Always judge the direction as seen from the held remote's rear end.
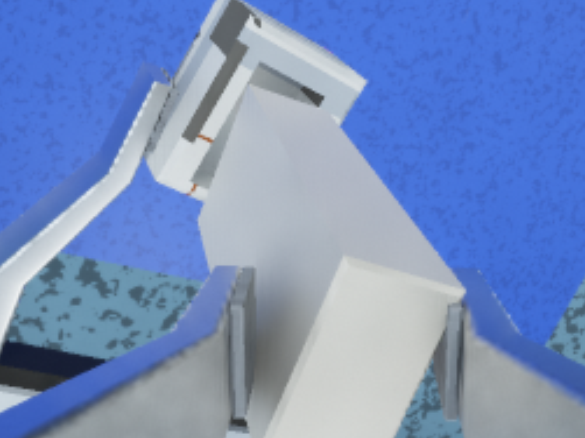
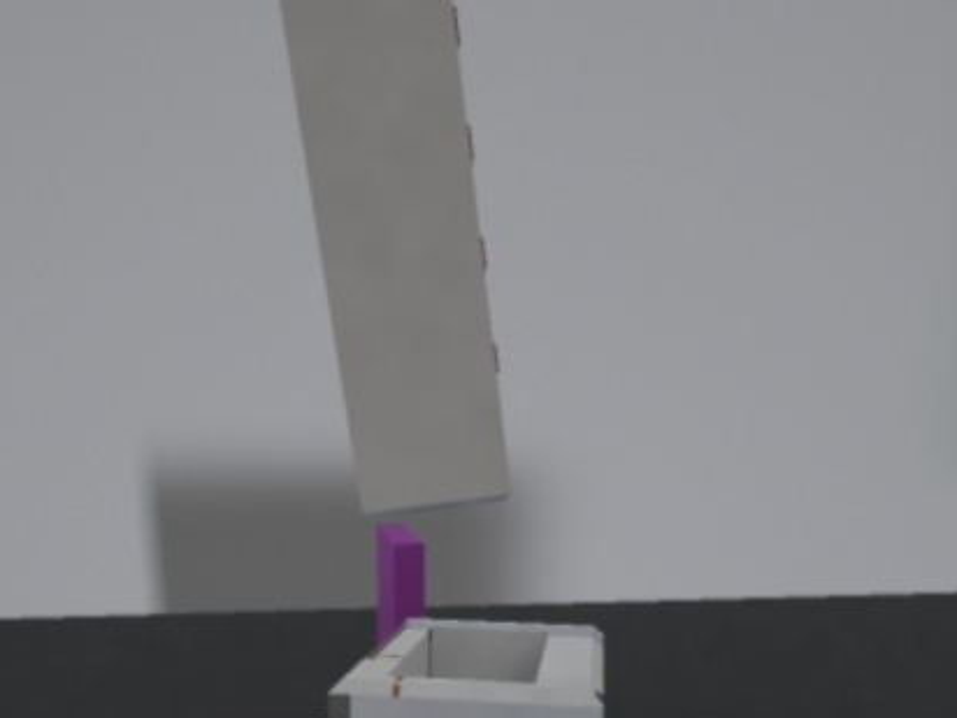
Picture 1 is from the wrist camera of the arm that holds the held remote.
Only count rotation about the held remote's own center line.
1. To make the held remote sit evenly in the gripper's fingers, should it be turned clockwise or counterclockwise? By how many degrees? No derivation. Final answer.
counterclockwise, 23°
